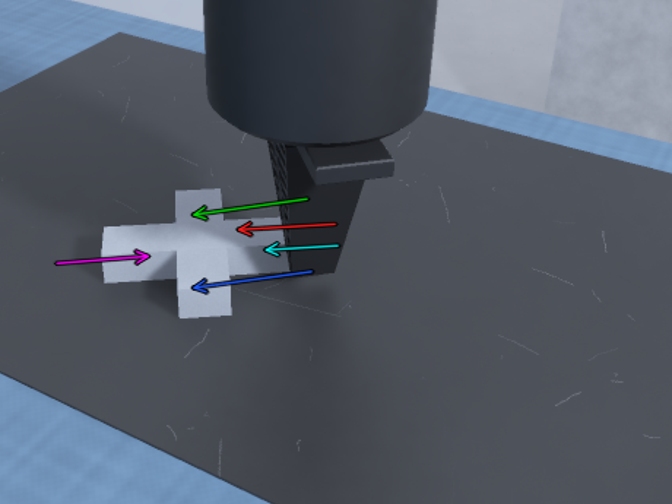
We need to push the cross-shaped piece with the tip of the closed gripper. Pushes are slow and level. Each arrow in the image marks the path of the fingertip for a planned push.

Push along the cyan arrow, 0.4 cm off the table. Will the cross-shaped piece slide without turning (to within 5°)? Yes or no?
Yes

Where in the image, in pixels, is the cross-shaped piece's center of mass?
(201, 248)

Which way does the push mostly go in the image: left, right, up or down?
left
